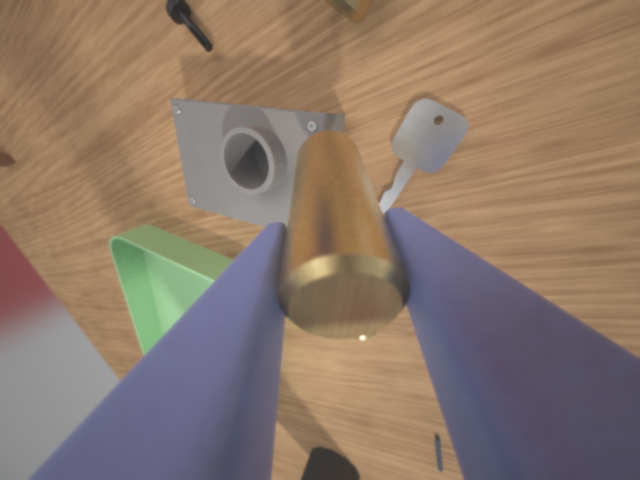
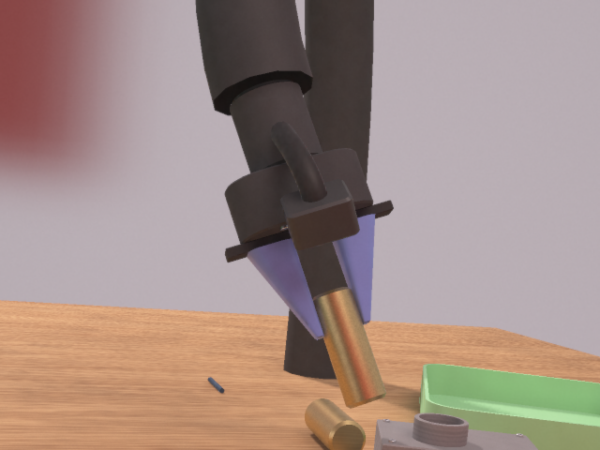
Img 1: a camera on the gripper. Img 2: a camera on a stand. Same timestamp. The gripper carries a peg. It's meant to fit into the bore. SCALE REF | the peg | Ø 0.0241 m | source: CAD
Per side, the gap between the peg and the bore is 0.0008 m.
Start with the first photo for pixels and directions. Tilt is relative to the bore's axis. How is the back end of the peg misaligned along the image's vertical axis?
Tilted down
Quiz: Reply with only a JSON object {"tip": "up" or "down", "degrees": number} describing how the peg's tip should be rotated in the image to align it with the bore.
{"tip": "down", "degrees": 20}
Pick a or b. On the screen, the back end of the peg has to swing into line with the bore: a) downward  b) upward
b
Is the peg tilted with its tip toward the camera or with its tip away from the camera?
It's tilted 19° with its tip away from the camera.
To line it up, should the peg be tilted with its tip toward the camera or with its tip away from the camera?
Tilt it 19° with its tip toward the camera.
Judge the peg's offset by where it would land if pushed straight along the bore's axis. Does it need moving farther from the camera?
Yes.
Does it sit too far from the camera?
No.
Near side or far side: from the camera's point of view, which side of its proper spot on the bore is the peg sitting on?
Near side
